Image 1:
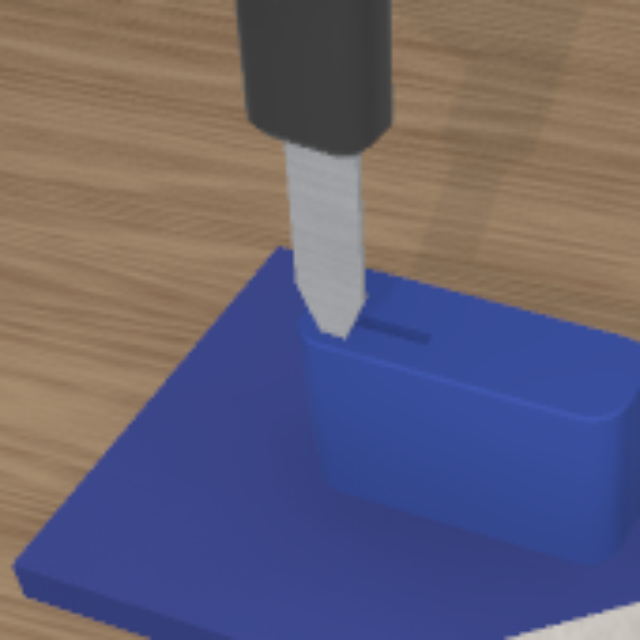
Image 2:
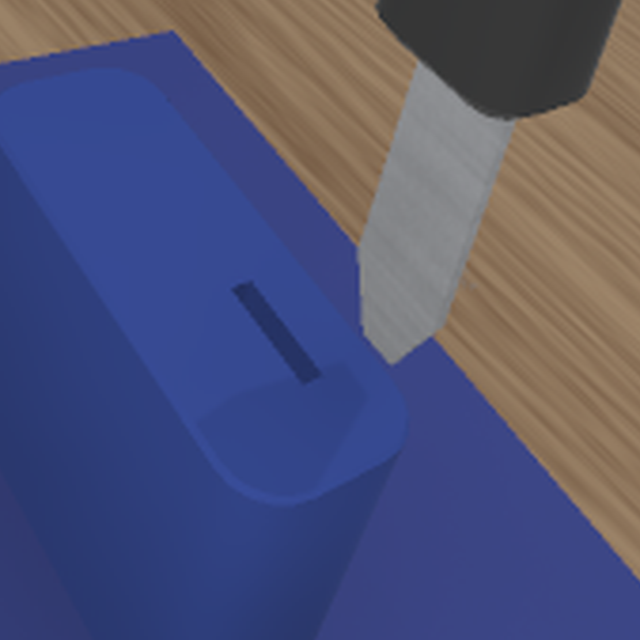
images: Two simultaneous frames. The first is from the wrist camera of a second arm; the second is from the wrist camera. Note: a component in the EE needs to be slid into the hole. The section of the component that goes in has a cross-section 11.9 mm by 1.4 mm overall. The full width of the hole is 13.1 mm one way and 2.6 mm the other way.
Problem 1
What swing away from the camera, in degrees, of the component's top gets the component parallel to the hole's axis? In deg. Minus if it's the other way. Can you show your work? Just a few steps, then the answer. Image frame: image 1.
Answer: Bottom at (333, 333)
50 mm back along its center line: (314, 25)
If it were straight, that would be at (291, 28)
The difference has a component of 2.3 px away from the camera
At about 3.85 px/mm, that's 2.3 / 3.85 = 0.6 mm
Its top leans asin(0.6 / 50) = 1° that way, so its bottom points toward the camera
Final answer: -1

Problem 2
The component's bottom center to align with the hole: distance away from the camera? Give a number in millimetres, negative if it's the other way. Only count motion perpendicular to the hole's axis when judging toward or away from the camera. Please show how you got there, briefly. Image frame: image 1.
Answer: Image 1: bottom at (333, 333), hole at (394, 330)
Image 2: bottom at (379, 347), hole at (275, 330)
Let g be the gap along the axis, d the offset away from image 1's camera, and s the offset to the right in image 1
s ≈ -10.1 mm
In image 1 it looks 0.2 mm out along the axis: 0.79 g + 0.61 d + 0.01 s = 0.2
In image 2 it looks 2.1 mm out along the axis: 0.72 g - 0.69 d + 0.09 s = 2.1
Solving: g = 2.1 mm, d = -2.2 mm
Final answer: 2.2

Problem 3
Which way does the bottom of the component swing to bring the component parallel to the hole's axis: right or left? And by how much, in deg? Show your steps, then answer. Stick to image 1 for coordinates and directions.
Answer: Bottom at (333, 333)
50 mm back along its center line: (314, 25)
If it were straight, that would be at (291, 28)
The difference has a component of 23.7 px right
At about 7.32 px/mm, that's 23.7 / 7.32 = 3.2 mm
Its top leans asin(3.2 / 50) = 4° that way, so its bottom points left
Final answer: Right, 4 deg
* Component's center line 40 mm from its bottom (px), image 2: (490, 15)
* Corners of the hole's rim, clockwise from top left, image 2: (230, 288), (250, 280), (323, 375), (302, 384)
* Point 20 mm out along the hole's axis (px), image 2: (336, 177)
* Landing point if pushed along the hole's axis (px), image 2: (372, 363)
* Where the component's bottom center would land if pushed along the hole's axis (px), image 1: (335, 344)

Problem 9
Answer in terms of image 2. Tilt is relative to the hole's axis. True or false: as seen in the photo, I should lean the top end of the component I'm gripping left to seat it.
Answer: False
